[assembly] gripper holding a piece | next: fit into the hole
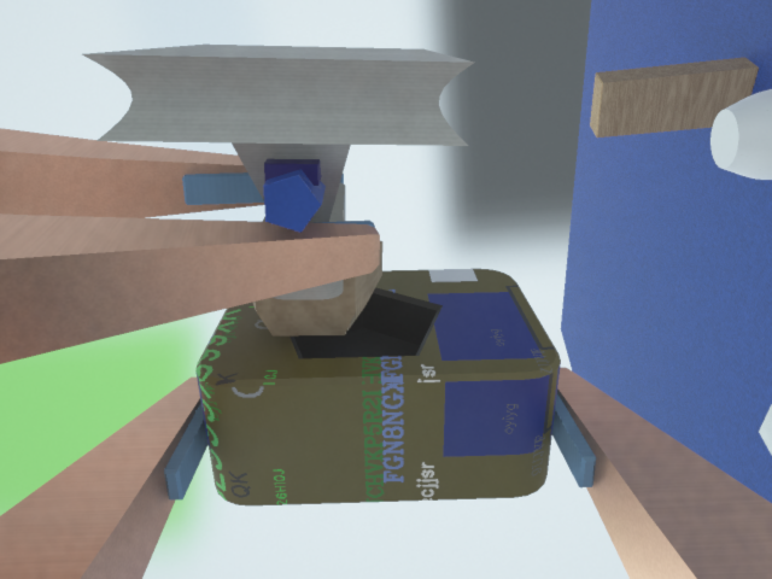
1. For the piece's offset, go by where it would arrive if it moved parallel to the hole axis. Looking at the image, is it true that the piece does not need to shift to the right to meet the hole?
No
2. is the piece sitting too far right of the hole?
no
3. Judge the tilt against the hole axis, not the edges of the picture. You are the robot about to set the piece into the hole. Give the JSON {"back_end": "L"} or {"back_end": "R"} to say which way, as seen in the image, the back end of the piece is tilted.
{"back_end": "R"}
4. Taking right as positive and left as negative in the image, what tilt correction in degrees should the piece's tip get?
2°
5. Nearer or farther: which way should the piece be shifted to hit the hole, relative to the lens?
Nearer
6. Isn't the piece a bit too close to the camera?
No
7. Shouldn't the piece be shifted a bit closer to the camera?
Yes
